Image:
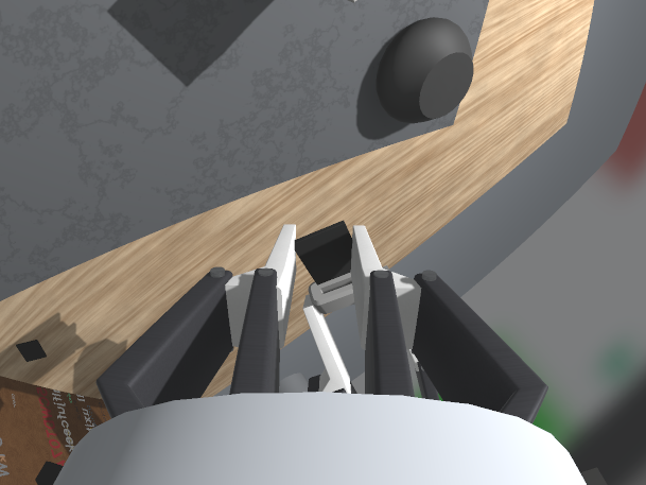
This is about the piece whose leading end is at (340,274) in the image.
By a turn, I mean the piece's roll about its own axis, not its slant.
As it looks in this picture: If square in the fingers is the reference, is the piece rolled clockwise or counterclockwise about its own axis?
Counterclockwise
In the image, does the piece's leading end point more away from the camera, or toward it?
Away
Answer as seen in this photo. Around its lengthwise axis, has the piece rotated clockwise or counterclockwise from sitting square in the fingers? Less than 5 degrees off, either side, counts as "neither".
Counterclockwise
